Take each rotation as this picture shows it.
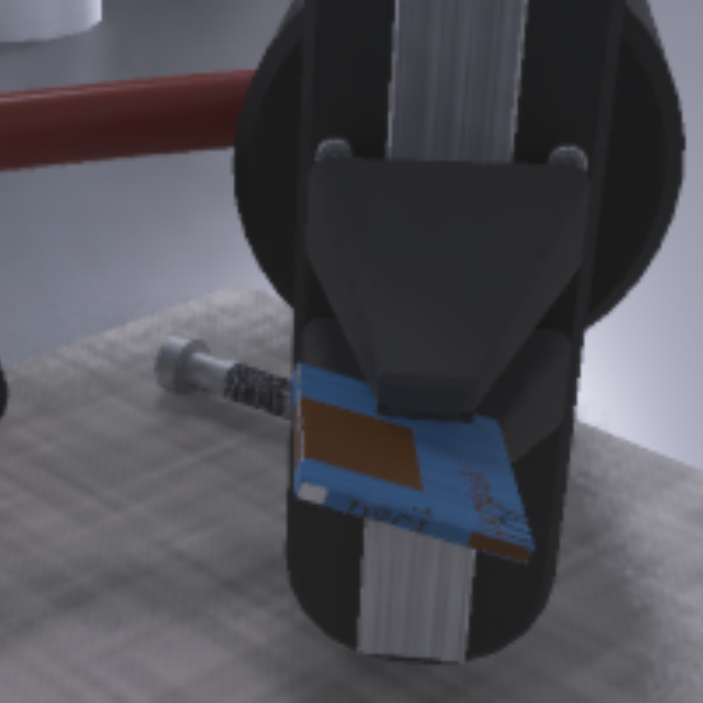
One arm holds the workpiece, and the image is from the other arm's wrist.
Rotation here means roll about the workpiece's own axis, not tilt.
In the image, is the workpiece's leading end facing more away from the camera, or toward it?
toward
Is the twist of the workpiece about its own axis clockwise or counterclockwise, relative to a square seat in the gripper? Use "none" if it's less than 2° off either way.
clockwise
